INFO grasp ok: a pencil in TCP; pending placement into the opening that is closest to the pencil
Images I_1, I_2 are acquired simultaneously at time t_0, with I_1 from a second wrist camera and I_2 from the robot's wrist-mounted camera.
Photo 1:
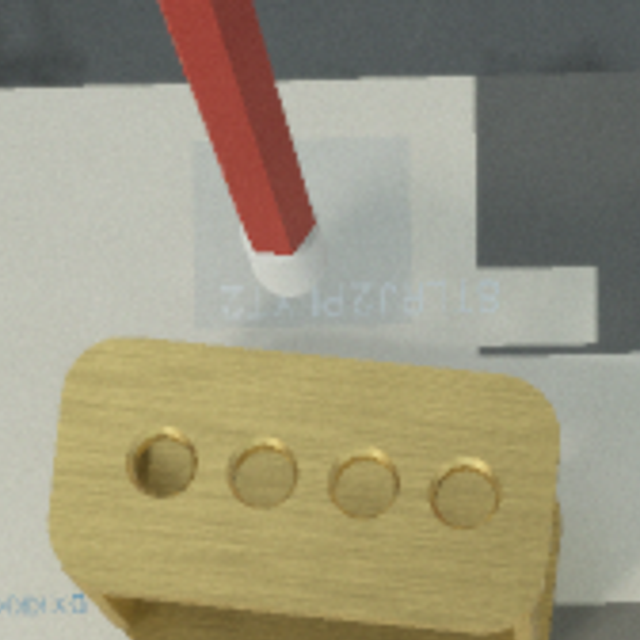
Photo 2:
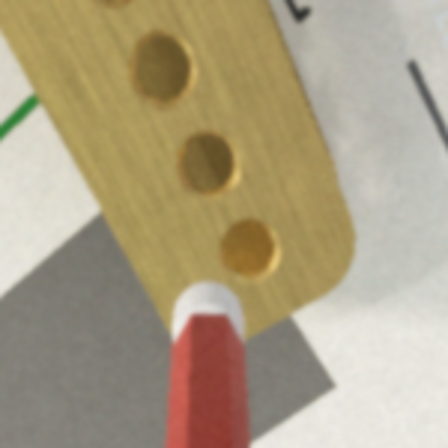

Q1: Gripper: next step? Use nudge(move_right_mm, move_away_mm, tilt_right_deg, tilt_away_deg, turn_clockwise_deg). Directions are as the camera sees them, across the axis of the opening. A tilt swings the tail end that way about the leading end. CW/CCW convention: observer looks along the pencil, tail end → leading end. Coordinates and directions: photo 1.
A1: nudge(0.0, 0.0, 0, 0, 0)
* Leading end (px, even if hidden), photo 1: (291, 262)
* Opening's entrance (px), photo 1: (363, 483)
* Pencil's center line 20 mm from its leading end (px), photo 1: (261, 172)
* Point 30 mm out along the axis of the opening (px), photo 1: (338, 408)
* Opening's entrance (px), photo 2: (208, 166)
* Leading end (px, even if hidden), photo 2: (208, 315)
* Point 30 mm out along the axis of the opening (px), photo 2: (208, 216)
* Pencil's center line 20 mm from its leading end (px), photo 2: (208, 377)
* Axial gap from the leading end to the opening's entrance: 73.2 mm
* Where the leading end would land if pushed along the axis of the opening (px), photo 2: (208, 166)
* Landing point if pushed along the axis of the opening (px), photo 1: (363, 483)
